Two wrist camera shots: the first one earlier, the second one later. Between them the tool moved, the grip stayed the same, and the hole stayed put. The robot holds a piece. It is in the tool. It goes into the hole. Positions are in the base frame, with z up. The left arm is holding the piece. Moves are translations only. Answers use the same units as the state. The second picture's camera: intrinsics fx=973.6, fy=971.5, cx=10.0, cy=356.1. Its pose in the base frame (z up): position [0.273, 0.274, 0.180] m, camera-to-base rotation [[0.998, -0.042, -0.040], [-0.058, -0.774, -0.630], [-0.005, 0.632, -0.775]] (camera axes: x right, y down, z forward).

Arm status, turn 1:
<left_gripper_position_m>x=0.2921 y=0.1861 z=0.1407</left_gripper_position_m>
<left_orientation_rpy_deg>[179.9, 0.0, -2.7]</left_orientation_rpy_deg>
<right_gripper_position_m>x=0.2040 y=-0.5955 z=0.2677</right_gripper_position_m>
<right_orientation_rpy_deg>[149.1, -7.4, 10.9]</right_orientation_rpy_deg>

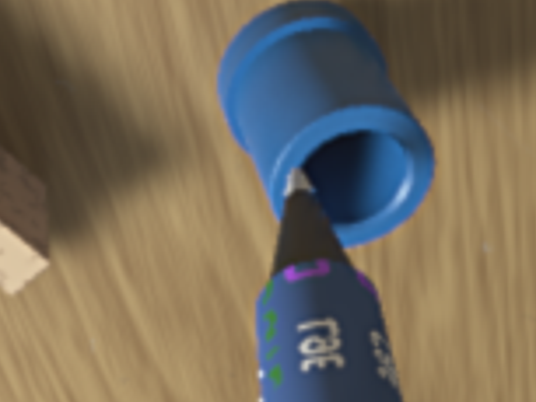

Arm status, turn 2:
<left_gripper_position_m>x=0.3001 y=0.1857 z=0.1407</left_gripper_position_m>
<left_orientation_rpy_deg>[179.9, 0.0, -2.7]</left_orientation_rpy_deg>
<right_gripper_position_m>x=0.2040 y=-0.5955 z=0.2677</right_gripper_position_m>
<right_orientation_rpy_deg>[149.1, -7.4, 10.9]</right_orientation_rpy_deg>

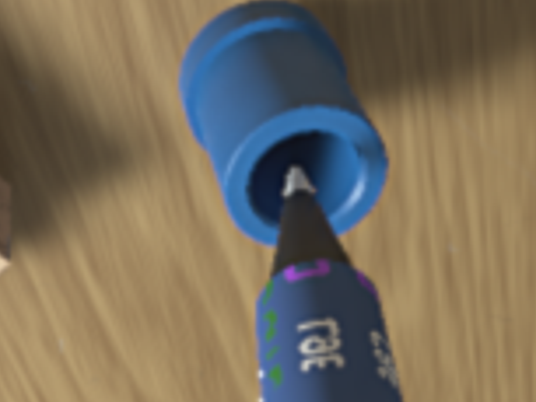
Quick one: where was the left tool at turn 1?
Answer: x=0.2921 y=0.1861 z=0.1407

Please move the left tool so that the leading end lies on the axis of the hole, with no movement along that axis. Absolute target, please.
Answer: x=0.3025 y=0.1828 z=0.1407
